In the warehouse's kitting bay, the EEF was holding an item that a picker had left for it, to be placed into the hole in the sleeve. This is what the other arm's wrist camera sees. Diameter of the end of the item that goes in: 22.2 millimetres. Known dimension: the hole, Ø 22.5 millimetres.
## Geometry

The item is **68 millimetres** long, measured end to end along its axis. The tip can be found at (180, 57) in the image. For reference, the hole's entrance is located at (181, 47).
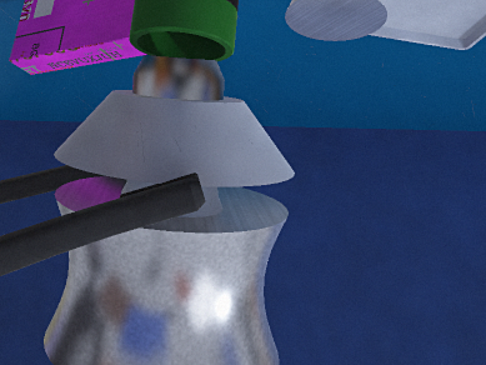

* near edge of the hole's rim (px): (182, 32)
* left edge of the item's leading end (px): (144, 55)
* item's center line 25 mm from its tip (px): (173, 160)
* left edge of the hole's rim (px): (136, 42)
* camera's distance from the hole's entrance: 15.9 cm
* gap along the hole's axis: 3.9 mm
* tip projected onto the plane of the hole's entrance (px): (182, 42)

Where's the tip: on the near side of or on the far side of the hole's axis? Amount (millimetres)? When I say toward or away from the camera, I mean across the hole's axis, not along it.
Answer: 3.8 mm to the near side

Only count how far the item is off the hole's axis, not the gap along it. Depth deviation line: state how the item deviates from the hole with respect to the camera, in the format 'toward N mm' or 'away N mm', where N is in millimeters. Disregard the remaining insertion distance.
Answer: toward 3.8 mm

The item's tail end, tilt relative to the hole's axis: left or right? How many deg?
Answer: 3° right

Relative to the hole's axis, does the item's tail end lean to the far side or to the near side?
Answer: far side

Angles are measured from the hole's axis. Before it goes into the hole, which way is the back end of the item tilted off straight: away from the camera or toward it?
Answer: The back end is tilted 18° away from the camera.
